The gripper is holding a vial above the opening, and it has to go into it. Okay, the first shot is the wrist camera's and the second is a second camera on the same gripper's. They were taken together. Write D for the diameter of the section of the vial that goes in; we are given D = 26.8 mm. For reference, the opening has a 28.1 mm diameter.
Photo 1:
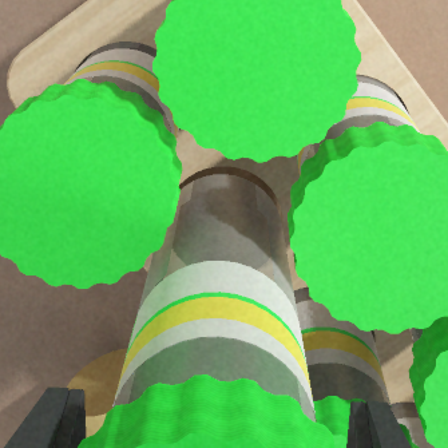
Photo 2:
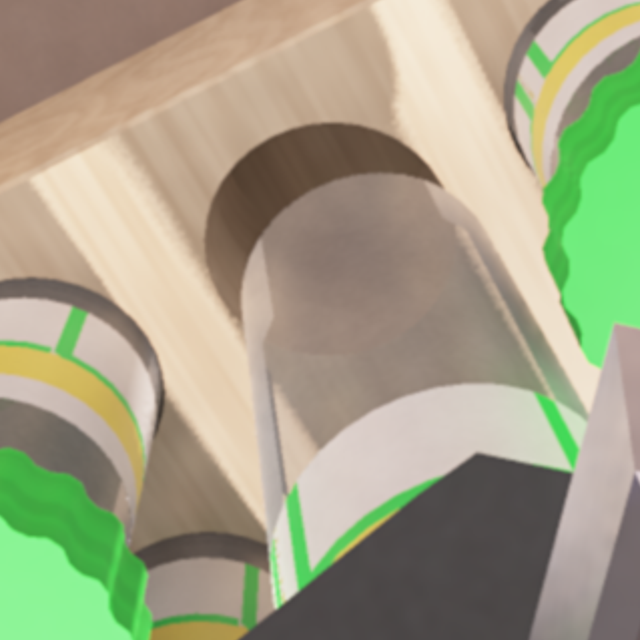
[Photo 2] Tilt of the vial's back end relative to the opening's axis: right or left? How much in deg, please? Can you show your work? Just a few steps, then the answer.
Leading end at [372, 290]
30 mm back along its center line: [421, 441]
If it were straight, that would be at [389, 429]
The difference has a component of 30.8 px right
At about 12.06 px/mm, that's 30.8 / 12.06 = 2.6 mm
Its back end leans asin(2.6 / 30) = 5° that way, so its leading end points left
Final answer: 5 degrees right
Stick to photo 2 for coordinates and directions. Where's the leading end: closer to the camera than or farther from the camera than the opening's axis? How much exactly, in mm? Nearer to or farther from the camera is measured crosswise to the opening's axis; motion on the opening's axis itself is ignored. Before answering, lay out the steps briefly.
Photo 2: leading end at [372, 290], opening at [332, 242]
Photo 1: leading end at [221, 233], opening at [223, 222]
Let g be the gap along the axis, d the offset away from photo 2's camera, and s the offset to the right in photo 2
s ≈ 3.8 mm
In photo 2 it looks 5.3 mm out along the axis: 0.35 g + 0.94 d - 0.03 s = 5.3
In photo 1 it looks 2.2 mm out along the axis: 0.45 g - 0.29 d - 0.85 s = 2.2
Solving: g = 12.7 mm, d = 1.0 mm
Final answer: 1.0 mm farther
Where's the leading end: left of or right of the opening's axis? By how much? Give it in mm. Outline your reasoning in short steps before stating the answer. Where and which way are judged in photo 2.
Leading end at [372, 290], opening at [332, 242]
Gap along the axis ≈ 12.8 mm
Pushed straight in, it lands at [366, 246]
Its miss has a component of 34.1 px right
Scale that way ≈ 8.96 px/mm
Offset = 34.1 / 8.96 = 3.8 mm
Final answer: 3.8 mm right
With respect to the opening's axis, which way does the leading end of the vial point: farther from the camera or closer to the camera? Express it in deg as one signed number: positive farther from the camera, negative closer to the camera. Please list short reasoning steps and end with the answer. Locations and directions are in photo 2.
If it were straight, the vial would be seen about 23° from end-on
It's seen about 26° from end-on
Its back end leans 26 - 23 = 3° farther from the camera, so its leading end points closer to the camera
Final answer: -3
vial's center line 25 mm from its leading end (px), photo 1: [219, 286]
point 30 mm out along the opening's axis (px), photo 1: [217, 294]
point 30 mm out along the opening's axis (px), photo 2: [338, 357]
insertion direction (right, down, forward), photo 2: [-0.17, -0.29, 0.94]
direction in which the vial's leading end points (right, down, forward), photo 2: [-0.25, -0.33, 0.91]
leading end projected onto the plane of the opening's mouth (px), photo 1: [223, 207]
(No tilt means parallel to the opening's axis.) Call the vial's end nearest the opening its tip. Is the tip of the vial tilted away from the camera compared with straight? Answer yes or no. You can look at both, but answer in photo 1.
yes
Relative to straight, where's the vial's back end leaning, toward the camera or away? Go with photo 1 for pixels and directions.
It's leaning toward the camera.
